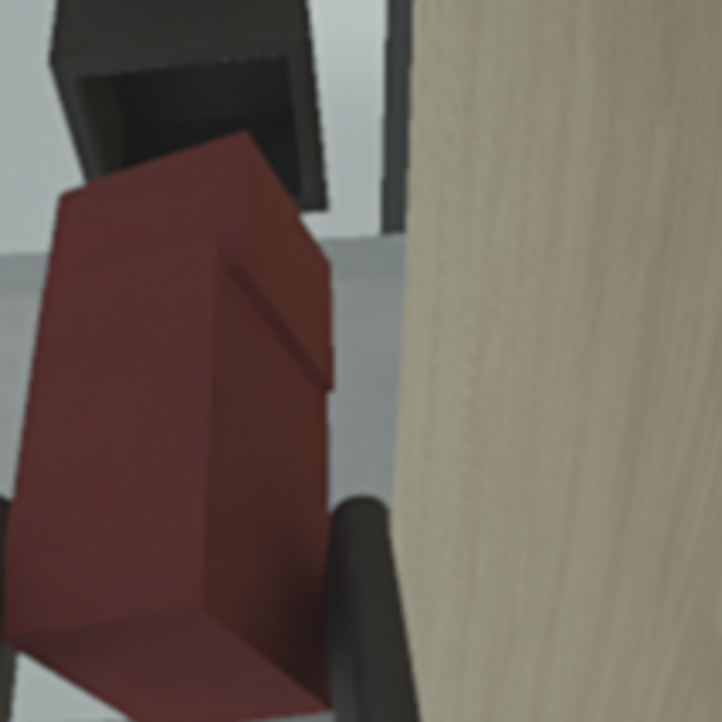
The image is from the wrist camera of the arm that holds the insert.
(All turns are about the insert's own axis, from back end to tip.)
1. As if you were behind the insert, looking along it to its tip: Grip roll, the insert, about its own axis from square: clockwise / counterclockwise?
counterclockwise
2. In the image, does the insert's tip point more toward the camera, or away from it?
away
